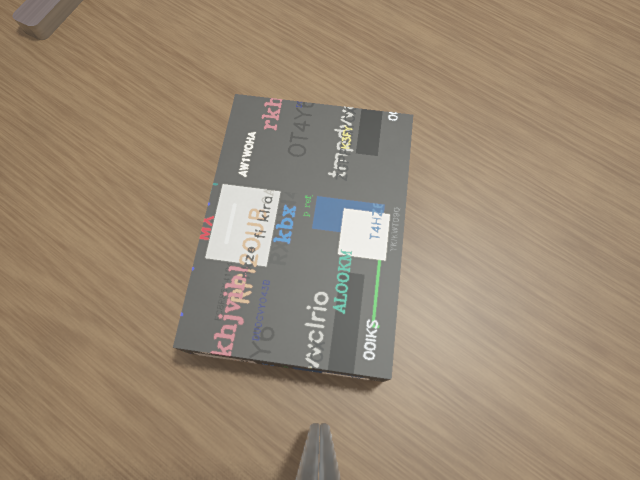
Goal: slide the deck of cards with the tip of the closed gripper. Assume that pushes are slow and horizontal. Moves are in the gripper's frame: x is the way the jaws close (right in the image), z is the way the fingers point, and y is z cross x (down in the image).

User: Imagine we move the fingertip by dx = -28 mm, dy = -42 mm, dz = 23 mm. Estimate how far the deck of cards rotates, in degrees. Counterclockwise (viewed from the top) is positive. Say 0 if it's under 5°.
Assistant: -21
